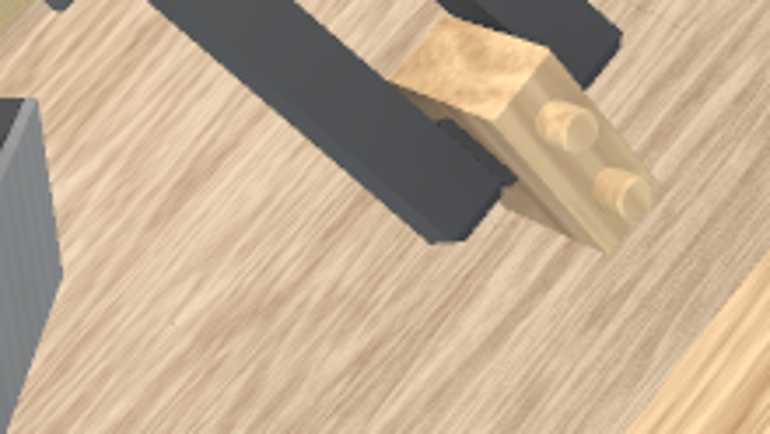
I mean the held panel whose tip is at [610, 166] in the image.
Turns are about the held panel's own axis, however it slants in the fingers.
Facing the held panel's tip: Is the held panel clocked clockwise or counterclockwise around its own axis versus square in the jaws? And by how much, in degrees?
0°
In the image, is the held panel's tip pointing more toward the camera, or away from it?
toward
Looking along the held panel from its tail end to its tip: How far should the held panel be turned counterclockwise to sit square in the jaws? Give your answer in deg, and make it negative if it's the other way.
0
